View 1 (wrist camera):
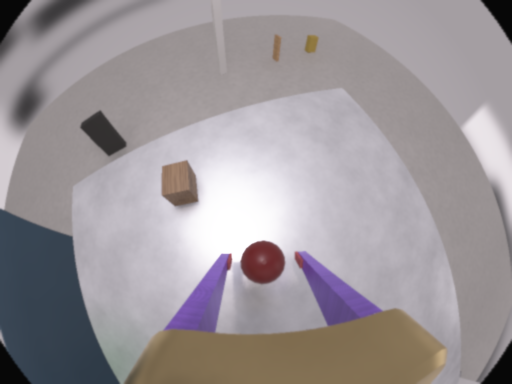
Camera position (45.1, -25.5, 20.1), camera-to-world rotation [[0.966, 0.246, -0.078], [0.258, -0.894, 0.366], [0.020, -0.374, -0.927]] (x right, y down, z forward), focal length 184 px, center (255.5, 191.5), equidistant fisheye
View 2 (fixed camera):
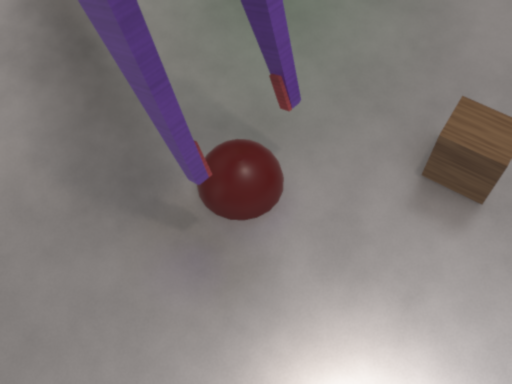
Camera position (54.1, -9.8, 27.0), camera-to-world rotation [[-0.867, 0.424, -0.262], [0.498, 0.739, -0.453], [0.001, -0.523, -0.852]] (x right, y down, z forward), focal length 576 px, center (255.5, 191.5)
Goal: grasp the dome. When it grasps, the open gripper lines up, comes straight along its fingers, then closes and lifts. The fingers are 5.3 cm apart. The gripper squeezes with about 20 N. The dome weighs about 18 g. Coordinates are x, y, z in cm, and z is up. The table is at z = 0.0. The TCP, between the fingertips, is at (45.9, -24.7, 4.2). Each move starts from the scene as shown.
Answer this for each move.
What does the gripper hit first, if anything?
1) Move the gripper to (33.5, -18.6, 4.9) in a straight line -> Nothing
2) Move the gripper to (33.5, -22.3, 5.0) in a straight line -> Nothing
